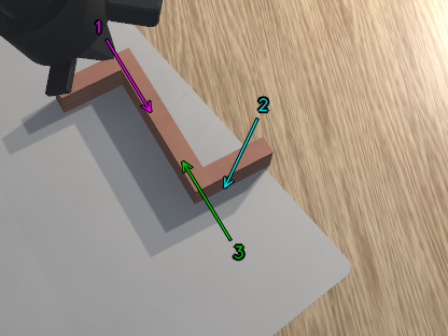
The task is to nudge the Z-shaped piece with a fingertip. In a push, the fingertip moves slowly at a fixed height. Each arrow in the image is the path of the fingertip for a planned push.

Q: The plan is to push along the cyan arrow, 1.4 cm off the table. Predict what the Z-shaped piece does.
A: It slides, and turns clockwise by about 20° (seen from above).
